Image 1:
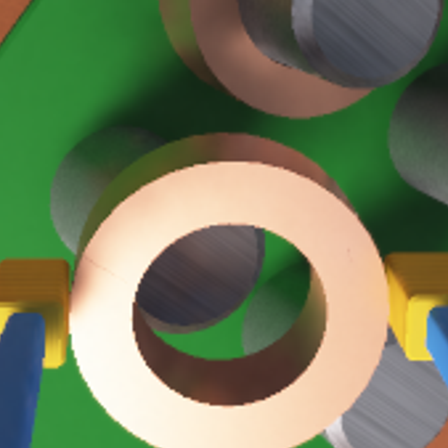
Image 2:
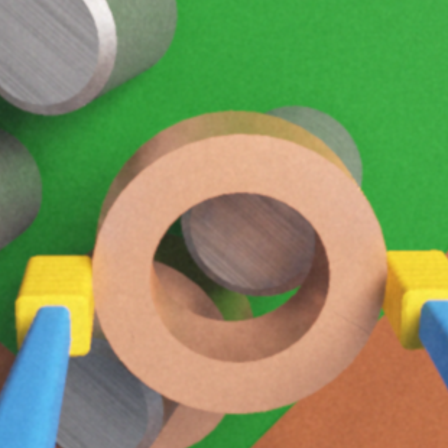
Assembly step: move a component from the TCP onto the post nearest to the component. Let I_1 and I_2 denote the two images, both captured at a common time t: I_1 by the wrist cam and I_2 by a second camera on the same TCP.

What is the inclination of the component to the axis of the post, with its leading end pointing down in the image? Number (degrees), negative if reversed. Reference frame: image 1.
0

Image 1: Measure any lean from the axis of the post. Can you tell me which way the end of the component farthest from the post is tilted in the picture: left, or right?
Left

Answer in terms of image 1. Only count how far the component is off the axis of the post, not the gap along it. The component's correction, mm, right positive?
-1.1 mm

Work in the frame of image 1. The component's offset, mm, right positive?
1.1 mm
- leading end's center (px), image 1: [221, 276]
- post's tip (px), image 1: [192, 259]
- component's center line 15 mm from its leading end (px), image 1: [229, 316]
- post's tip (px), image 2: [252, 227]
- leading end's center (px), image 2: [232, 244]
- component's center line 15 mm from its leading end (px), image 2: [239, 278]
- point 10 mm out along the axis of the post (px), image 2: [237, 247]
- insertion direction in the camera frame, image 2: [0.27, -0.31, 0.91]
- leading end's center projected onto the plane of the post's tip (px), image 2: [245, 227]
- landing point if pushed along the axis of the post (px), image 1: [200, 258]
